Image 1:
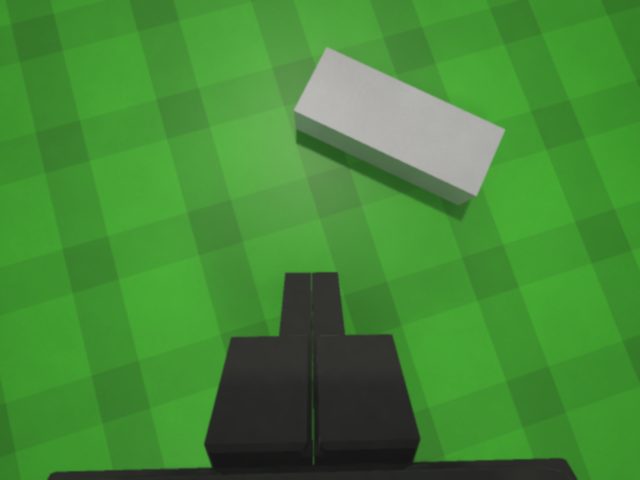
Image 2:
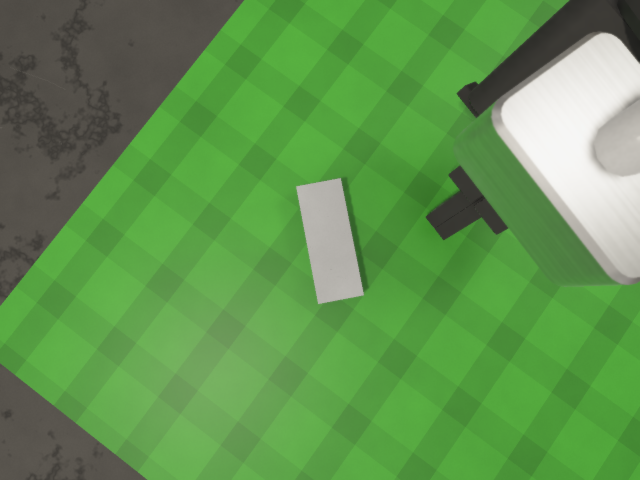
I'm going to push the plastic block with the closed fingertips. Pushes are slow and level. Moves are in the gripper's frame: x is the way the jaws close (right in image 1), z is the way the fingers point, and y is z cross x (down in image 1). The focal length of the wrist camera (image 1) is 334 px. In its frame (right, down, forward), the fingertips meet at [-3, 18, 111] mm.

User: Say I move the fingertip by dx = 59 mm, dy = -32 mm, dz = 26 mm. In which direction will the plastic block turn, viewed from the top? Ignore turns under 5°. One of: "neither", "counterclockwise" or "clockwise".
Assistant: counterclockwise

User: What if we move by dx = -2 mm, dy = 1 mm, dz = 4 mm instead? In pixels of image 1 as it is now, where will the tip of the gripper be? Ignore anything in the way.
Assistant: [306, 290]

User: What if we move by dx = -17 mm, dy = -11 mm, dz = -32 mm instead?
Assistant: [239, 353]
